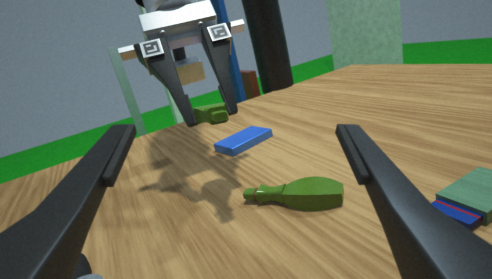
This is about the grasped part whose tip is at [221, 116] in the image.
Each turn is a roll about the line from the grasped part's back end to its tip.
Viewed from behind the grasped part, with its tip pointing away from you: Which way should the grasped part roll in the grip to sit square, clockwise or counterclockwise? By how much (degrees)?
Clockwise, 6°
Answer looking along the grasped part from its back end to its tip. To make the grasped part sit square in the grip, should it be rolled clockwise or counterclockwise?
Clockwise
